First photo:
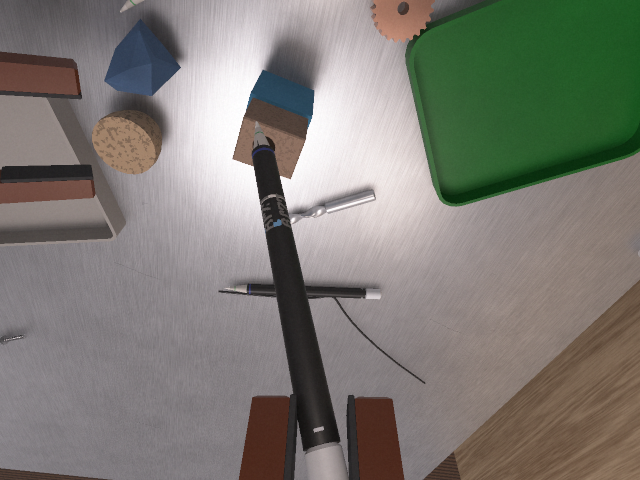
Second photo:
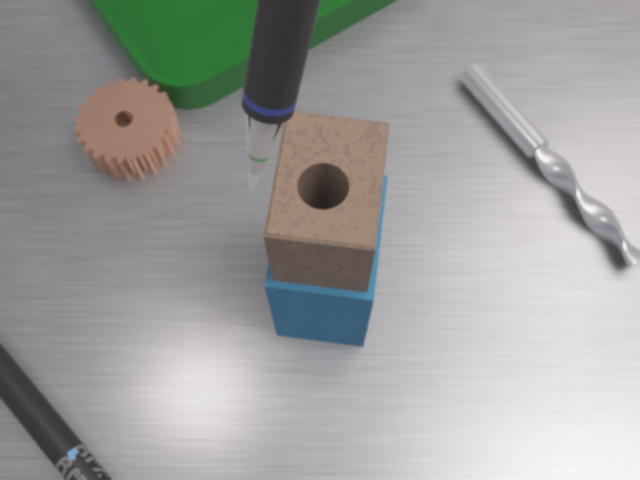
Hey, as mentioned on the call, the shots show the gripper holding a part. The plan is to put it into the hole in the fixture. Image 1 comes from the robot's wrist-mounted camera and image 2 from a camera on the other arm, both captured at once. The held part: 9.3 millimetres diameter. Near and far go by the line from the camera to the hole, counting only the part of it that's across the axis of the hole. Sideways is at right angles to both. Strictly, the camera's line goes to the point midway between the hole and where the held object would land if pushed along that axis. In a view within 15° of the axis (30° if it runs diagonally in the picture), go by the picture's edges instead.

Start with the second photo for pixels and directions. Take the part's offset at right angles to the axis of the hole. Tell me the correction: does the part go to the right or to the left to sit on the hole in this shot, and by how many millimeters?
To the right, 15 millimeters
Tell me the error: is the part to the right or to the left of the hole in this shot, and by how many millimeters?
To the left, 15 millimeters
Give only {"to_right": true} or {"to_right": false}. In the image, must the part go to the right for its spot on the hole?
{"to_right": true}
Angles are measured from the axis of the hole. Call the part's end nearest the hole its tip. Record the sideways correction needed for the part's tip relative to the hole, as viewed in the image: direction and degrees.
Right, 14°
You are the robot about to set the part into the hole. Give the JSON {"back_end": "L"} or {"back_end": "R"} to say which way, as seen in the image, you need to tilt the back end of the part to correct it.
{"back_end": "L"}
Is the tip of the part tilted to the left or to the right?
The tip is tilted to the left.
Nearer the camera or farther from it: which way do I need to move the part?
Farther from it.
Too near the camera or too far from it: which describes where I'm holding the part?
Too near the camera.
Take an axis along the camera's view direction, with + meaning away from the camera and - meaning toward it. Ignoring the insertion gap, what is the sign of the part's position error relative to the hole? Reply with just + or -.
-
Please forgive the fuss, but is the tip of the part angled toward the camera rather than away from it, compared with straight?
Yes
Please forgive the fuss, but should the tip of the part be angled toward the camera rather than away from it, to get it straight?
No
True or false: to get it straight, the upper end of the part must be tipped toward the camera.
True
